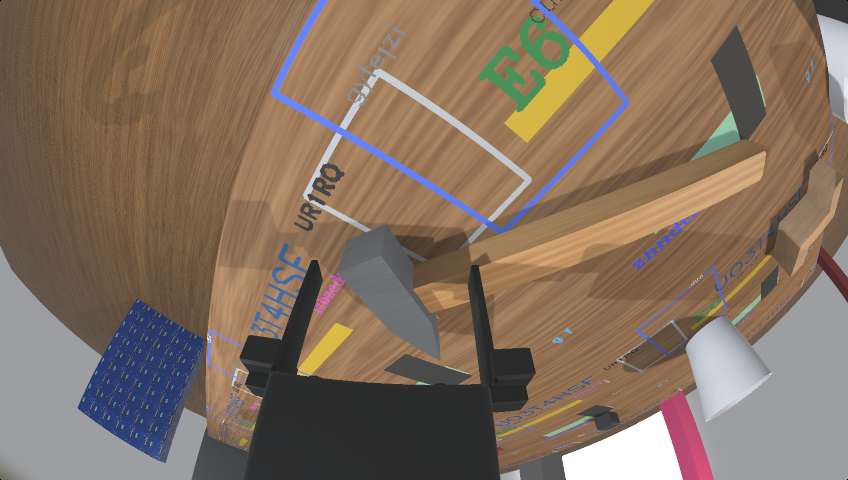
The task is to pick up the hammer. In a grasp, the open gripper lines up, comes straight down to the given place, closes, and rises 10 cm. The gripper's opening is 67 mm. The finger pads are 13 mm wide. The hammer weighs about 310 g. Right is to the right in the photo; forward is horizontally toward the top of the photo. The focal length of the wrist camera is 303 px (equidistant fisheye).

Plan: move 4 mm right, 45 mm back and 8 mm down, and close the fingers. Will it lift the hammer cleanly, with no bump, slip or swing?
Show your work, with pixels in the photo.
Open fingertips: (349, 317) and (467, 321)
Their height above the table: 9 mm
Way in: clear.
The fingers overlap it by 13 mm from their tips.
Width at the pads: 23 mm
Once gripped, the pads press on it about 15° from head-on.
Weight: about 310 g
Center of mass: (430, 286), 30 mm horizontally from the middle of where it's gripped
The pads can hold that.
Answer: Yes.
